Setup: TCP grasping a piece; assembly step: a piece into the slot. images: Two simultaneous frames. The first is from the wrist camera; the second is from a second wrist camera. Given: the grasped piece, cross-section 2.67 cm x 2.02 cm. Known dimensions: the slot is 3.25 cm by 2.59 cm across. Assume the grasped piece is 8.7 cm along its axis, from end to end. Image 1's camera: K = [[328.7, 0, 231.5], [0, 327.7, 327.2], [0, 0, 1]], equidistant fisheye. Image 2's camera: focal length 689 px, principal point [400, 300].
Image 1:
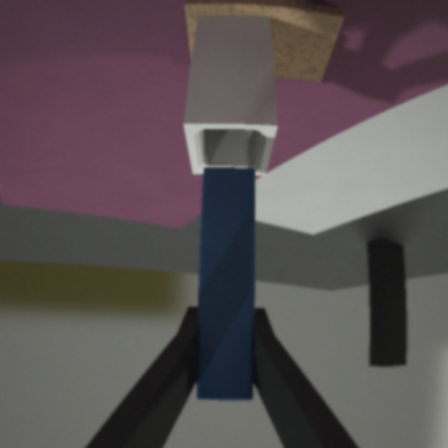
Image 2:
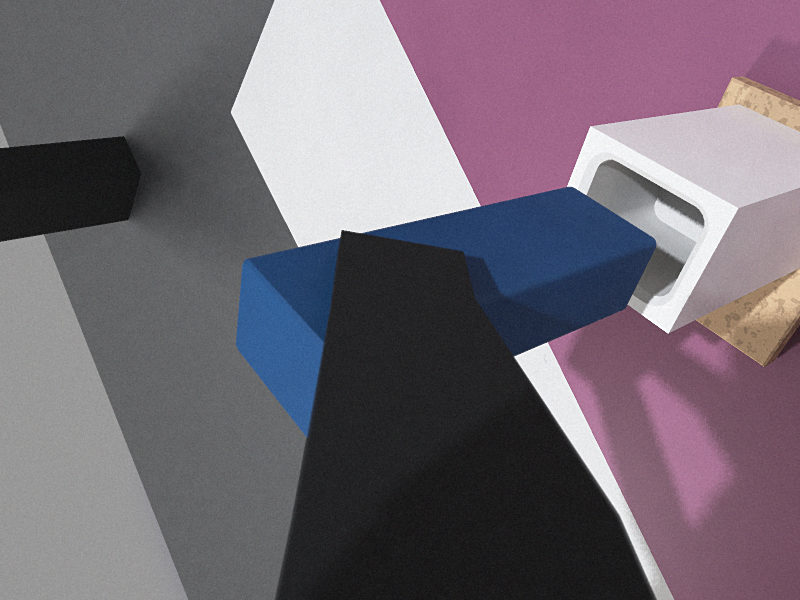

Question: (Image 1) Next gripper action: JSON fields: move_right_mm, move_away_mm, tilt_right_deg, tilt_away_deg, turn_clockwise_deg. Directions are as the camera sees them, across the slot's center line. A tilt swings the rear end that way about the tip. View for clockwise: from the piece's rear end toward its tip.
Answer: {"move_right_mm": 0.0, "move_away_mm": 2.6, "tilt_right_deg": 0, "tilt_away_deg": 0, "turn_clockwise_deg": 0}
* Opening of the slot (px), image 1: [229, 152]
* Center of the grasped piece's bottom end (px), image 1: [229, 182]
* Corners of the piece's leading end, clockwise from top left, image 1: [204, 167], [254, 168], [249, 195], [207, 194]
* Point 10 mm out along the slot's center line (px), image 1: [229, 170]
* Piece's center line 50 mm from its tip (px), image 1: [226, 298]
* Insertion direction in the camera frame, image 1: [0.02, -1.00, 0.04]
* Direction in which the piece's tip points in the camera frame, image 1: [0.02, -1.00, 0.03]
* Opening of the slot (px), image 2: [628, 229]
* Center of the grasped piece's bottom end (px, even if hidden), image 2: [596, 247]
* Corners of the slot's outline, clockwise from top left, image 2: [598, 154], [706, 216], [659, 305], [564, 239]
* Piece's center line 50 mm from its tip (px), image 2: [442, 296]
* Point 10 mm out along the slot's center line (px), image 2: [605, 236]
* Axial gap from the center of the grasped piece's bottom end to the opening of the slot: 17.2 mm
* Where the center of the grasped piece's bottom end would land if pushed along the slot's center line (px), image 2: [637, 234]
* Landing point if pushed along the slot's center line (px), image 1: [229, 149]
